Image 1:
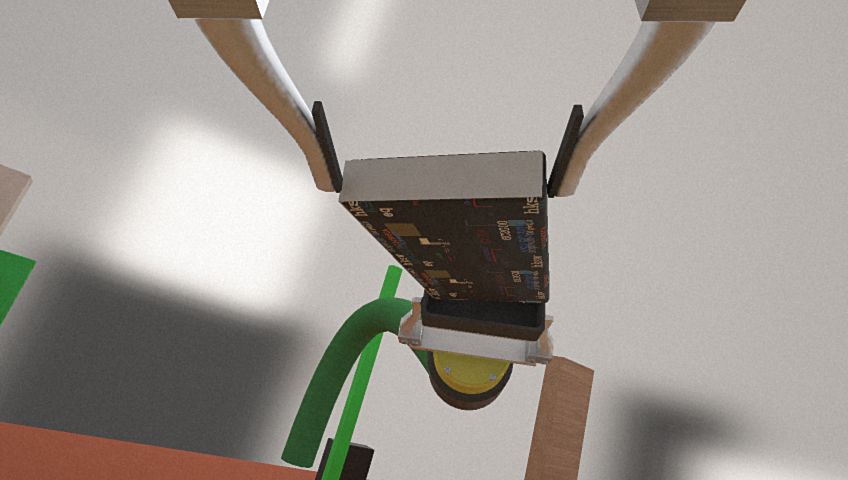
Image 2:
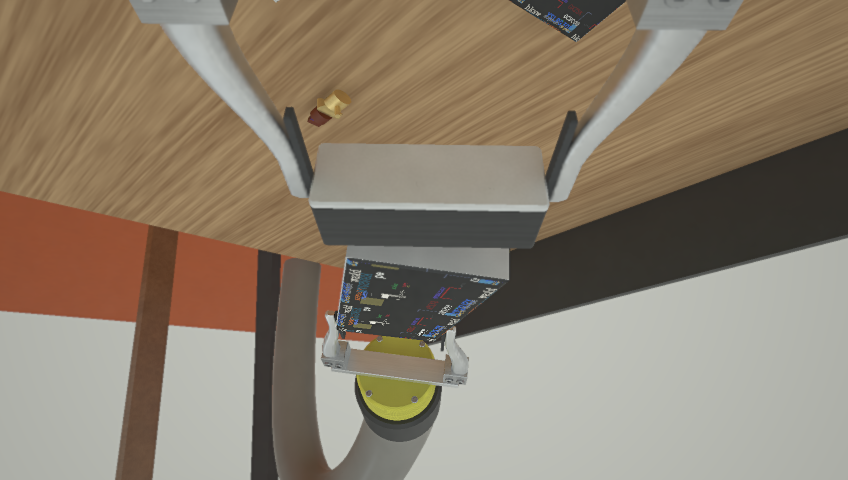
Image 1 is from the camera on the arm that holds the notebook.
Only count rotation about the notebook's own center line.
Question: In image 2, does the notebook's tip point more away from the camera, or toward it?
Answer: Toward
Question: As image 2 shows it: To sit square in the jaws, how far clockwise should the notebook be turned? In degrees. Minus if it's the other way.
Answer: 3.3
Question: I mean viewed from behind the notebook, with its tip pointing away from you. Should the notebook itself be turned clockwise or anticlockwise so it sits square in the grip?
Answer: Anticlockwise
